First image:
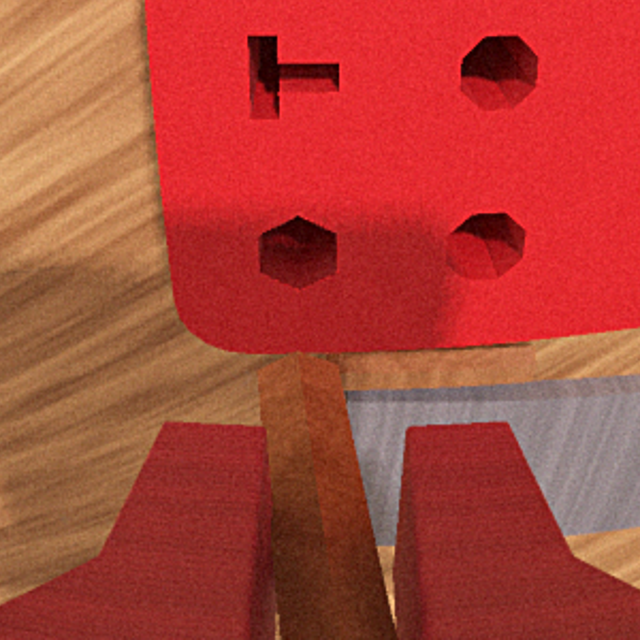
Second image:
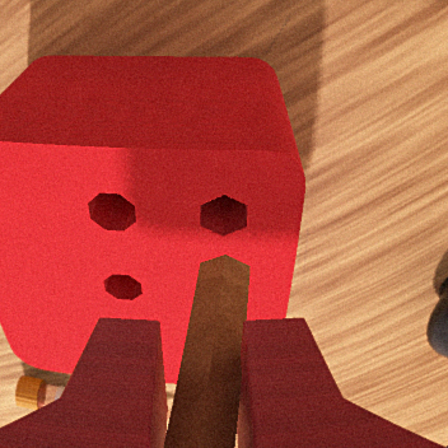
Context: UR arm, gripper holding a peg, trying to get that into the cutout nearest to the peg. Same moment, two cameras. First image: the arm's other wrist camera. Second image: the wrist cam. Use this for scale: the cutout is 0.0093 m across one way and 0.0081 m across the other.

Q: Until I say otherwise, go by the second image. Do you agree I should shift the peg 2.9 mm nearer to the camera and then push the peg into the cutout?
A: Not yet. That move goes the wrong way. Tilt the peg's tail end 5° to the right, pivoting on its tip. Shift the peg 2.9 mm further from the camera. Then guide it straight in.
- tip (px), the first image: (298, 383)
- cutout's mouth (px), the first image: (298, 254)
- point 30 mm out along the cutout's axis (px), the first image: (298, 472)
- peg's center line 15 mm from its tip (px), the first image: (316, 512)
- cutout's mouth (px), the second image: (223, 216)
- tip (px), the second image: (225, 273)
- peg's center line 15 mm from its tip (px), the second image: (213, 359)
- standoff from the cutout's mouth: 16.7 mm
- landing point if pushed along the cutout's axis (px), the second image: (224, 203)
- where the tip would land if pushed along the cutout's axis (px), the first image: (298, 277)
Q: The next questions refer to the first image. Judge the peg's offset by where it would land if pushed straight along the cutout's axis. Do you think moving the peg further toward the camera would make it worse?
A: No
